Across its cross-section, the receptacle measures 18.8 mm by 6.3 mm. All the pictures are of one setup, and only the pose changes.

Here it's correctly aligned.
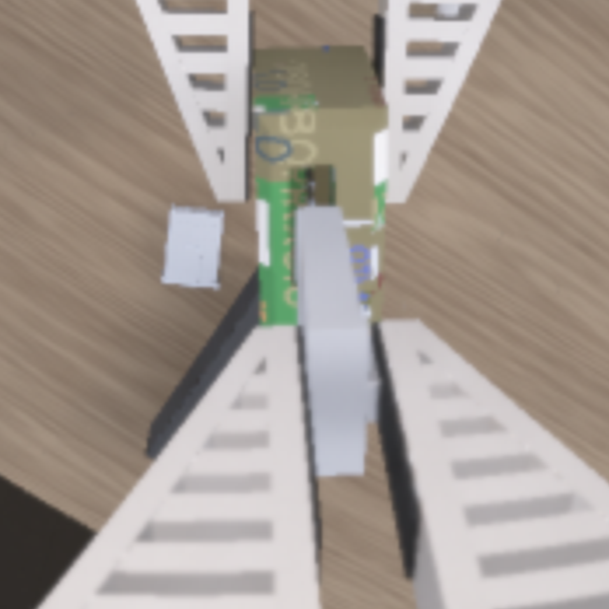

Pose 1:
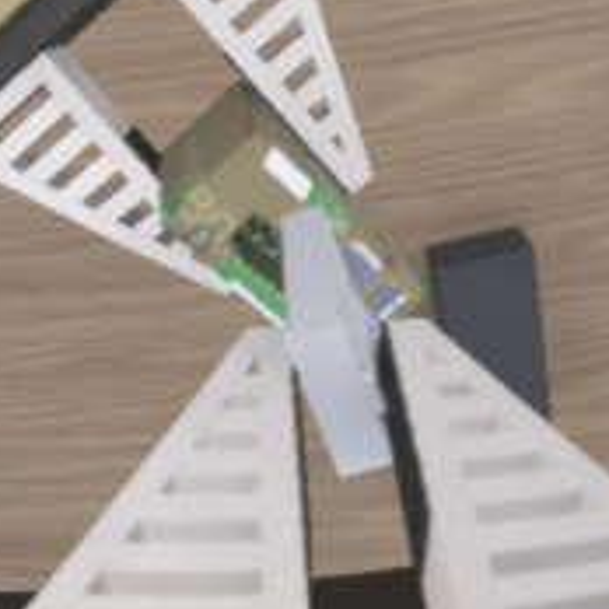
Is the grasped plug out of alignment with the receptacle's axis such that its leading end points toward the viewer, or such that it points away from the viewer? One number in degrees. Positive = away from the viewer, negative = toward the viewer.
-3

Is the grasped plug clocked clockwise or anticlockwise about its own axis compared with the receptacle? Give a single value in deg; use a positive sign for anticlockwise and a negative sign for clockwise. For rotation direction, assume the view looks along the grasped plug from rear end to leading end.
-25

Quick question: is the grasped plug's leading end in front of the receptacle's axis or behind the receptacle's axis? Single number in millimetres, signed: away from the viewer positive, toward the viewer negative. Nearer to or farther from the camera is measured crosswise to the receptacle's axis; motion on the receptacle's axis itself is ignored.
-2.1
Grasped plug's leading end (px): (322, 268)
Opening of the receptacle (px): (289, 271)
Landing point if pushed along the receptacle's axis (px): (315, 248)

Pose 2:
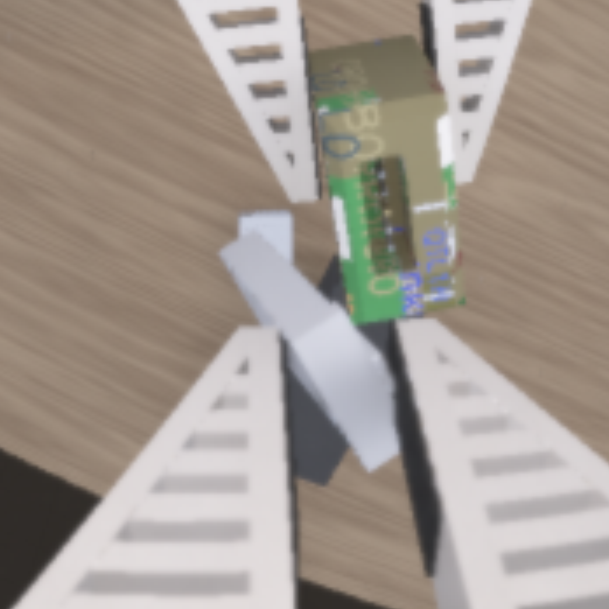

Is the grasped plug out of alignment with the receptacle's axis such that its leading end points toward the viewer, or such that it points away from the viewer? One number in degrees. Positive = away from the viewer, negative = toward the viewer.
6

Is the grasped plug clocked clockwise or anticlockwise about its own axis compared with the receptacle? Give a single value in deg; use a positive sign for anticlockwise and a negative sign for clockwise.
16
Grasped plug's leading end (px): (268, 294)
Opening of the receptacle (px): (388, 217)
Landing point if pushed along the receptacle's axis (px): (266, 234)

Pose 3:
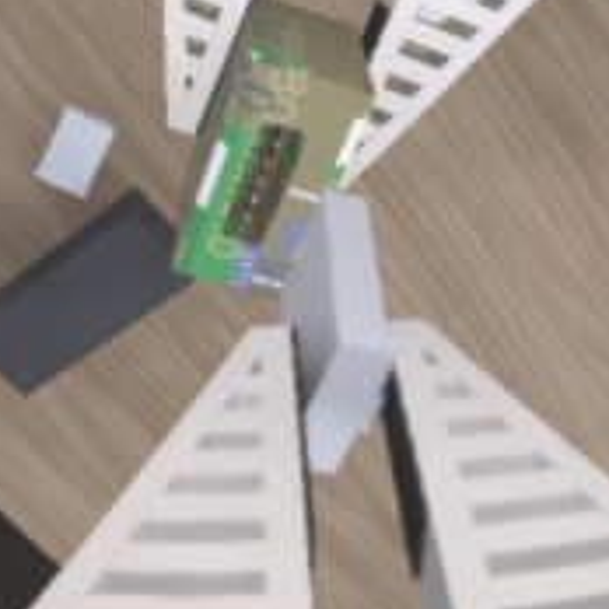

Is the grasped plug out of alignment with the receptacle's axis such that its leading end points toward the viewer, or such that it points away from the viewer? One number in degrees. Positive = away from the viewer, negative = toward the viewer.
-5

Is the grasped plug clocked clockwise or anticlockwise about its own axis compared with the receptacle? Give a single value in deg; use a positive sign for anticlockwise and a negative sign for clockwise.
4

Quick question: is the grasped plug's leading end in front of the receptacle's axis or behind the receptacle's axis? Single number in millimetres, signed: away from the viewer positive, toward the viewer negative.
2.6
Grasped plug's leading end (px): (322, 249)
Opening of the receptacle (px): (262, 186)
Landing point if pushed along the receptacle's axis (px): (316, 199)

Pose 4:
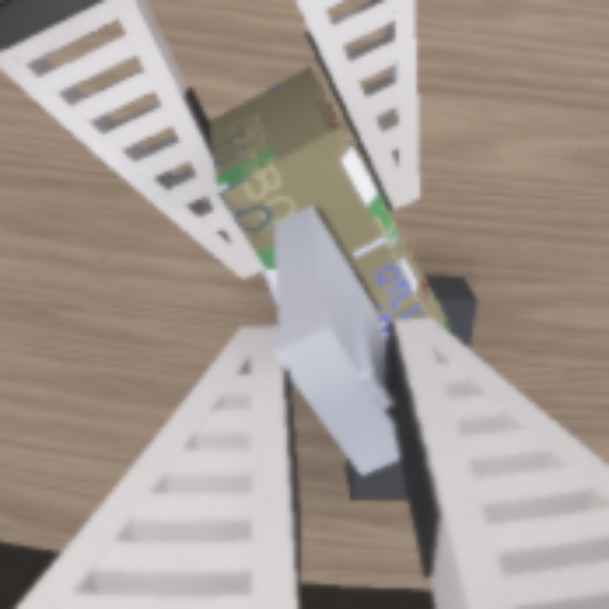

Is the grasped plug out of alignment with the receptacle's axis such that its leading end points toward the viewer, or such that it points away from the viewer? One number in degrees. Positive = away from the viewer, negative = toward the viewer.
-1

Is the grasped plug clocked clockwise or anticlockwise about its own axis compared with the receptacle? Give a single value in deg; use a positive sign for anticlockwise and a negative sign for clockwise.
1

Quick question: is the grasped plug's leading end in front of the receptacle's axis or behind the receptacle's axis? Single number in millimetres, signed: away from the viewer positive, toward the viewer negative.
-2.6
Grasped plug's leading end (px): (325, 268)
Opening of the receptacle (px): (330, 271)
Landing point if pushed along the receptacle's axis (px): (321, 256)

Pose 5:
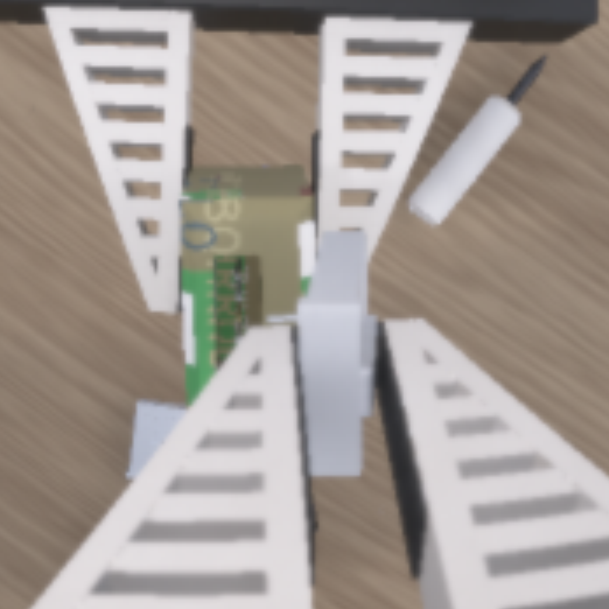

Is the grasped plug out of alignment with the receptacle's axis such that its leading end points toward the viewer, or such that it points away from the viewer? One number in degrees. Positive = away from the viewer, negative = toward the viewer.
-3

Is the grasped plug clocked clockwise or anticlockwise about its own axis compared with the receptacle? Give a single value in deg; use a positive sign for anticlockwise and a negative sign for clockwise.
1

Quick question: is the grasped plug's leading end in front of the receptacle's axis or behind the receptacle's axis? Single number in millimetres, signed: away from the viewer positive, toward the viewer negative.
-2.8
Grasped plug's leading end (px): (345, 297)
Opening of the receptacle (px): (238, 323)
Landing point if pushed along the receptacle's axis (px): (342, 288)

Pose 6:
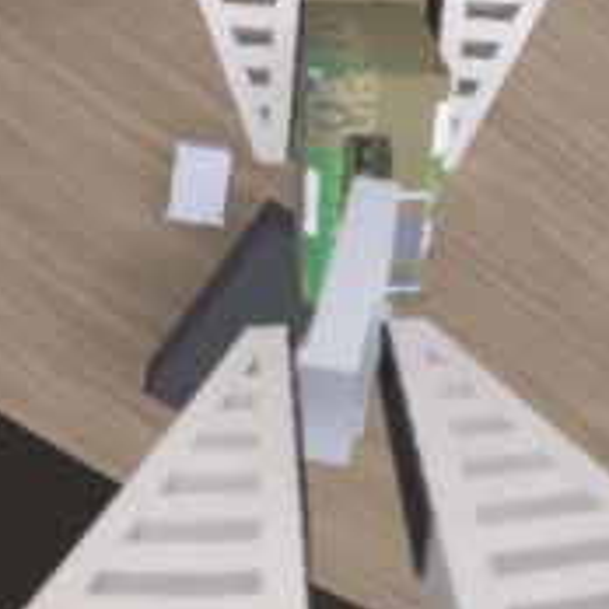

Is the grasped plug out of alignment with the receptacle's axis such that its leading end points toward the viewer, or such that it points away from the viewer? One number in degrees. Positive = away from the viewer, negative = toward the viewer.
-11

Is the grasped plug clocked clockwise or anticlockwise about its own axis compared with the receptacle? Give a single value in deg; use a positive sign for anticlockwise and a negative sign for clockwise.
0

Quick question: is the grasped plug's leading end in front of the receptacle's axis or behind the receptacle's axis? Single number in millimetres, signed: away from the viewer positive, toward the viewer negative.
-0.2
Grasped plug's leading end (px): (372, 229)
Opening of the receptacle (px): (365, 199)
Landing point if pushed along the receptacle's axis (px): (365, 198)

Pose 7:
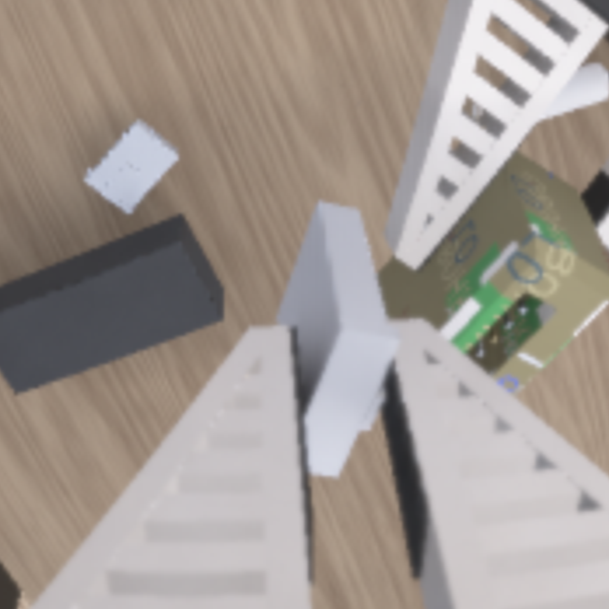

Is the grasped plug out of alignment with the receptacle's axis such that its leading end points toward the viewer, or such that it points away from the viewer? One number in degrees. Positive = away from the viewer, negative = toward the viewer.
2

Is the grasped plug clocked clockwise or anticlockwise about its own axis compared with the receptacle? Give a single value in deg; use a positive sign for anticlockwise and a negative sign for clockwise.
17

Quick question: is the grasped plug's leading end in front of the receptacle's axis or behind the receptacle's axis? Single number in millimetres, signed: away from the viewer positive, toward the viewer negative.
-20.2
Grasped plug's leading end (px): (317, 265)
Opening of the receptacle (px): (496, 346)
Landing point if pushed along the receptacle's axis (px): (316, 258)
